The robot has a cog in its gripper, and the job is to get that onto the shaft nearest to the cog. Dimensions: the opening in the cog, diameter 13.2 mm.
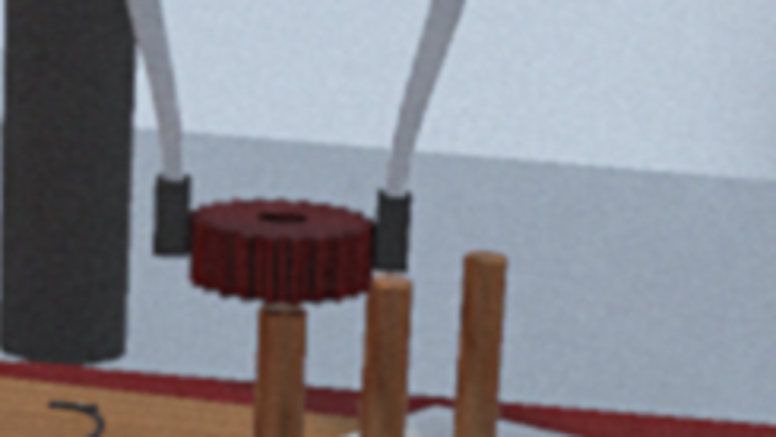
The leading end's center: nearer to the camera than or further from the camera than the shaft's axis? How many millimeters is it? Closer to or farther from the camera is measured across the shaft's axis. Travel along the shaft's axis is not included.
Can't tell exactly from this view: probably between 7 mm nearer and 8 mm further. A closer look or another angle would help.

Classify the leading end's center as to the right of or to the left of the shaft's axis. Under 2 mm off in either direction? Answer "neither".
neither

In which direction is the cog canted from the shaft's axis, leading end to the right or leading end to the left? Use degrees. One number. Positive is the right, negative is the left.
0.4
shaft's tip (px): (282, 306)
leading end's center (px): (280, 282)
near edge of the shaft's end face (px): (282, 310)
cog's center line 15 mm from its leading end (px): (282, 224)
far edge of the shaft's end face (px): (282, 301)
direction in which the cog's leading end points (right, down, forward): [-0.07, 0.92, 0.38]
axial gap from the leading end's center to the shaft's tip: 7 mm
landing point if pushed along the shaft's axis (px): (279, 310)
